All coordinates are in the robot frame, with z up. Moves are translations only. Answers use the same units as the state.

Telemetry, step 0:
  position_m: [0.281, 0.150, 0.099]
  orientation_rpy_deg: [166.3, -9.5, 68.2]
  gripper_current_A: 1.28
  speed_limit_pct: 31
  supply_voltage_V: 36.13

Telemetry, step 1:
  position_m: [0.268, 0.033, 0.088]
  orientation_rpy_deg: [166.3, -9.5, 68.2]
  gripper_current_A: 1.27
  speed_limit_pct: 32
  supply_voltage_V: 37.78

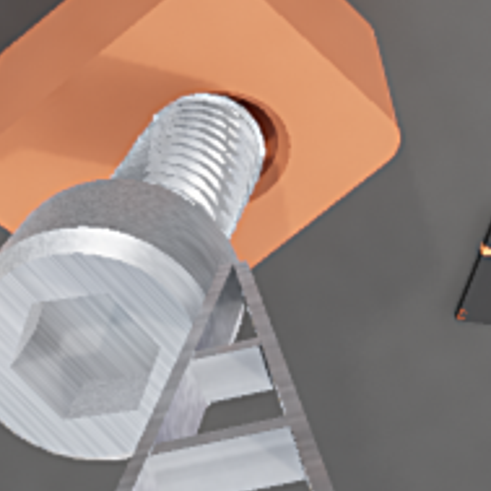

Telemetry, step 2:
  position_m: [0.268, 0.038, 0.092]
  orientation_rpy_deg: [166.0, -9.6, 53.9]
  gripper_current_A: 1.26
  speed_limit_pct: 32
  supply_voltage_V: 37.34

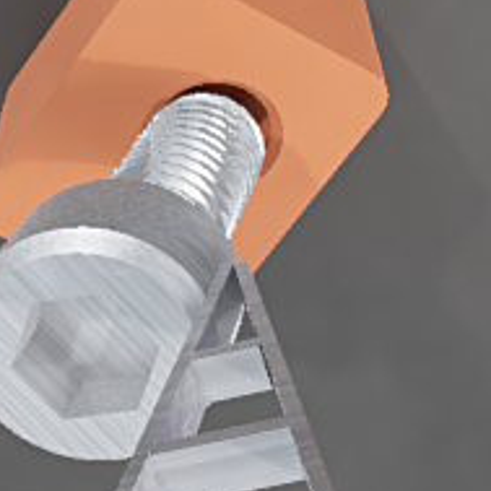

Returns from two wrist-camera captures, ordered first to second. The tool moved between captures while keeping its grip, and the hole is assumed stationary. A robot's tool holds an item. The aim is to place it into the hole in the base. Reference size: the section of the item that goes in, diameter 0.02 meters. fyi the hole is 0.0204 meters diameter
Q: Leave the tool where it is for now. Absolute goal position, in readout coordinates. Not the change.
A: [0.268, 0.038, 0.092]

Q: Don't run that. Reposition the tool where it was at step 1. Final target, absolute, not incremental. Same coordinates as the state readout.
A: [0.268, 0.033, 0.088]
